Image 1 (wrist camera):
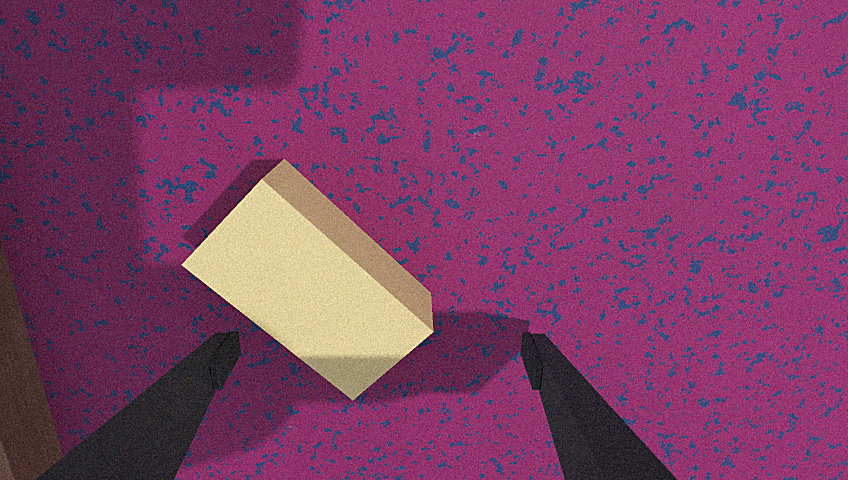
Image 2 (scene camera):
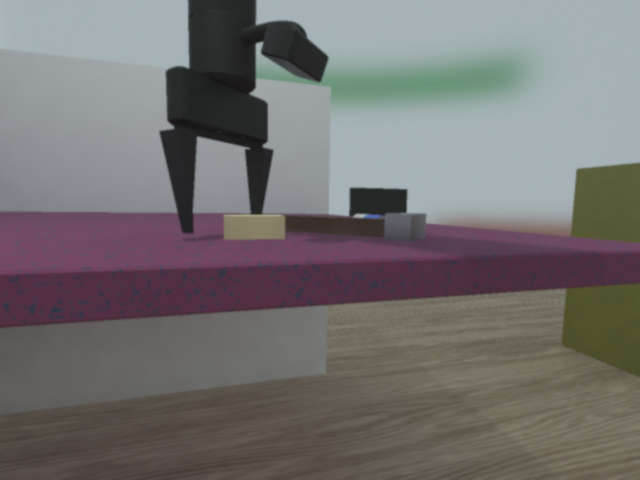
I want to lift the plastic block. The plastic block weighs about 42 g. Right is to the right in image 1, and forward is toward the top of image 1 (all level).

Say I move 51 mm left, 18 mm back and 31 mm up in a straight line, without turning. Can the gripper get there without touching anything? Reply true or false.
true
